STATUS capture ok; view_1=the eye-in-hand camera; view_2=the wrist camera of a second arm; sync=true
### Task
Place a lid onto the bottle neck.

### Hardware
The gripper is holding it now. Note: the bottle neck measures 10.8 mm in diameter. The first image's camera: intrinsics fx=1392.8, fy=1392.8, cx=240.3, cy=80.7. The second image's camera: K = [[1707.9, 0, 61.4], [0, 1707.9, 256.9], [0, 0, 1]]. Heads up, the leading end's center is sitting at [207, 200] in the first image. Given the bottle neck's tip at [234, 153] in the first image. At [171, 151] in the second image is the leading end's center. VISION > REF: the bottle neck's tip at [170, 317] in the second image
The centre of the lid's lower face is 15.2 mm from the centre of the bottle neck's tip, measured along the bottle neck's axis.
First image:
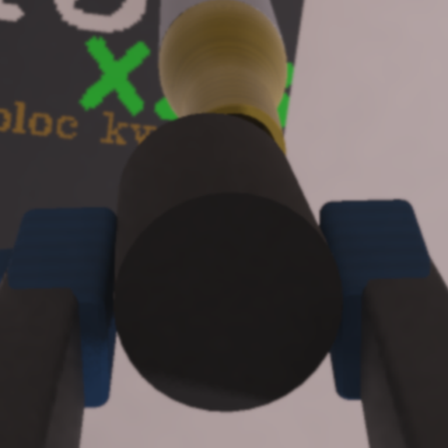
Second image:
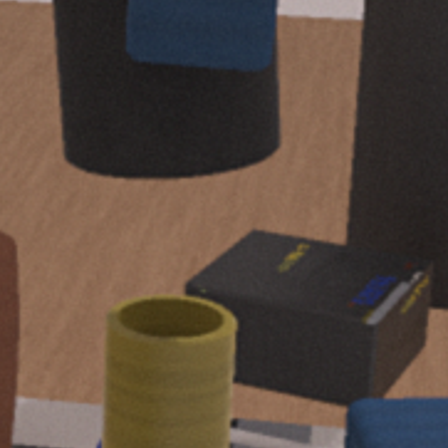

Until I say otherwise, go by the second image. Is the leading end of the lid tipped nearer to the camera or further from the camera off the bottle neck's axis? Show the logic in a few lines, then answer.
Leading end at [171, 151]
10 mm back along its center line: [165, 22]
If it were straight, that would be at [176, 23]
The difference has a component of 0.8 px further from the camera
At about 2.82 px/mm, that's 0.8 / 2.82 = 0.3 mm
Its tail end leans asin(0.3 / 10) = 2° that way, so its leading end points nearer to the camera
Answer: nearer
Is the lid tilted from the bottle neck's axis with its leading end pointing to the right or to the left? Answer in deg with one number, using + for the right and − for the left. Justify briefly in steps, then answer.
Leading end at [171, 151]
10 mm back along its center line: [165, 22]
If it were straight, that would be at [176, 23]
The difference has a component of 11.8 px to the left
At about 13.28 px/mm, that's 11.8 / 13.28 = 0.9 mm
Its tail end leans asin(0.9 / 10) = 5° that way, so its leading end points to the right
Answer: 5
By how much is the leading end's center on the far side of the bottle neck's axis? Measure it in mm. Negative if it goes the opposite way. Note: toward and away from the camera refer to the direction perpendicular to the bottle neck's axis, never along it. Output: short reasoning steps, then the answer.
The second image: leading end at [171, 151], bottle neck at [170, 317]
The first image: leading end at [207, 200], bottle neck at [234, 153]
Let g be the gap along the axis, d the offset away from the second image's camera, and s the offset to the right in the second image
s ≈ -0.4 mm
In the second image it looks 12.9 mm out along the axis: 0.93 g + 0.37 d = 12.9
In the first image it looks -3.1 mm across the axis (right is positive): 0.99 d - 0.15 s = -3.1
Solving: g = 15.1 mm, d = -3.2 mm
Answer: -3.2
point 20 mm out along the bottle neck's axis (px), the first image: [244, 223]
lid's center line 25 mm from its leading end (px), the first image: [225, 286]
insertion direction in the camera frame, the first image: [-0.05, -0.26, 0.96]
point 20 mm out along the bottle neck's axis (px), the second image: [180, 80]
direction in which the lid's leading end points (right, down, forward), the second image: [0.07, 0.95, 0.31]
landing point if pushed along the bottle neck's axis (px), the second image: [164, 332]
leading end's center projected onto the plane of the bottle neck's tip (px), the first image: [204, 149]
